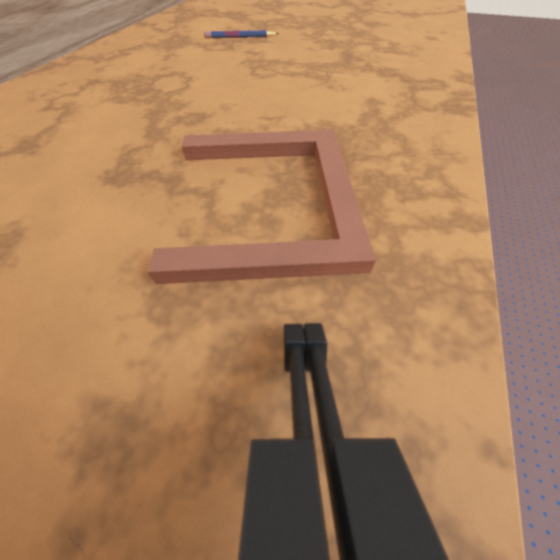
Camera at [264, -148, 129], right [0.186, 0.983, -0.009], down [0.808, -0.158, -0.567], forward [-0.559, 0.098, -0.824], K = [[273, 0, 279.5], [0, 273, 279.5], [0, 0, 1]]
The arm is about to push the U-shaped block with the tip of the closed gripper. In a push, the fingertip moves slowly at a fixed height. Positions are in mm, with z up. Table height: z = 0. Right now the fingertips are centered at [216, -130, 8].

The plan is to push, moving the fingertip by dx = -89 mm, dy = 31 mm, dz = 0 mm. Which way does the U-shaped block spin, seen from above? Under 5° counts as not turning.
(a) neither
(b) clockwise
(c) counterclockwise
c

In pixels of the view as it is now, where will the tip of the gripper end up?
[316, 204]

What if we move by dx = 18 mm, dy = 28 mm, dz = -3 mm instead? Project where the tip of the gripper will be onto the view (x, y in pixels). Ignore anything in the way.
[371, 365]
